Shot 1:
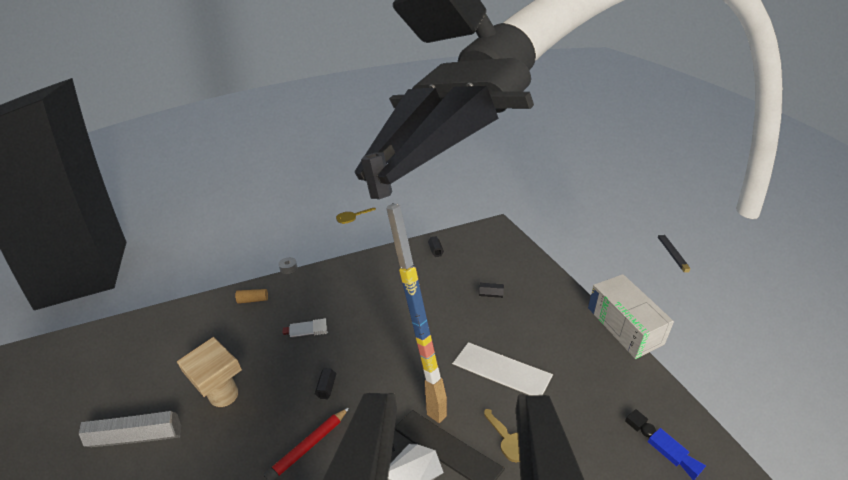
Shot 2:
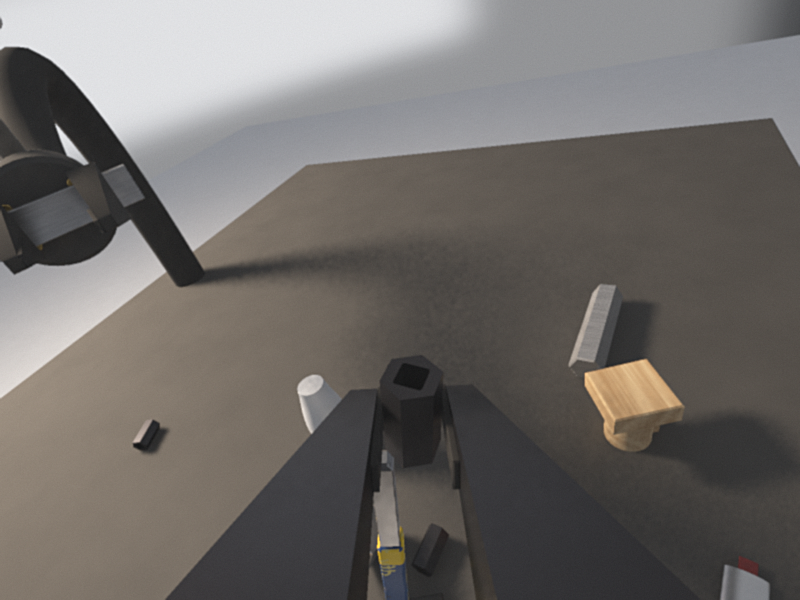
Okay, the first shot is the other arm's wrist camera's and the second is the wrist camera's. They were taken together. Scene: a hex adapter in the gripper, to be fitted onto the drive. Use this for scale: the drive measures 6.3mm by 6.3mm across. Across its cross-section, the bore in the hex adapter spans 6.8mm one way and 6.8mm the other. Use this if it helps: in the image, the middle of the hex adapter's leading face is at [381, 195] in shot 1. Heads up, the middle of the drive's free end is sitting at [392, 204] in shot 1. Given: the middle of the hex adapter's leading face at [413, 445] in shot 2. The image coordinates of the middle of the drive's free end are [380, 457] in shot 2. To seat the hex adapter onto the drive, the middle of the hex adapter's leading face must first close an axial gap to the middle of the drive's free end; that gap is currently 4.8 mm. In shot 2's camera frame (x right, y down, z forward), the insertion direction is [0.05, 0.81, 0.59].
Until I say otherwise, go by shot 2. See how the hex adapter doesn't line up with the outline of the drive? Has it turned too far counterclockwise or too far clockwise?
clockwise
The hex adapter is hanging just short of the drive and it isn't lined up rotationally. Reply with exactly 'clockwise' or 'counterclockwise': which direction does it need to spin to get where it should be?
counterclockwise
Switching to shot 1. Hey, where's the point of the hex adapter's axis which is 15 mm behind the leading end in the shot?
[376, 171]
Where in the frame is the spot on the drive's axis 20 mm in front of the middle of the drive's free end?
[385, 173]
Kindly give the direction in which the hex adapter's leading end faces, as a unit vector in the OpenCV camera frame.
[0.19, 0.89, 0.41]
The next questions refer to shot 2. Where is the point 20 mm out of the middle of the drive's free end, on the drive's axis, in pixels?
[374, 406]
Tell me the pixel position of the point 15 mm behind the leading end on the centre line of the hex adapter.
[412, 406]
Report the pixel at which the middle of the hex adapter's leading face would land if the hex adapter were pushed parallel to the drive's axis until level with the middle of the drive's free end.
[413, 456]
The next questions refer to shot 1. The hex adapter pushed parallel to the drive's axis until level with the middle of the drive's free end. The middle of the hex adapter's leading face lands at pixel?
[383, 202]
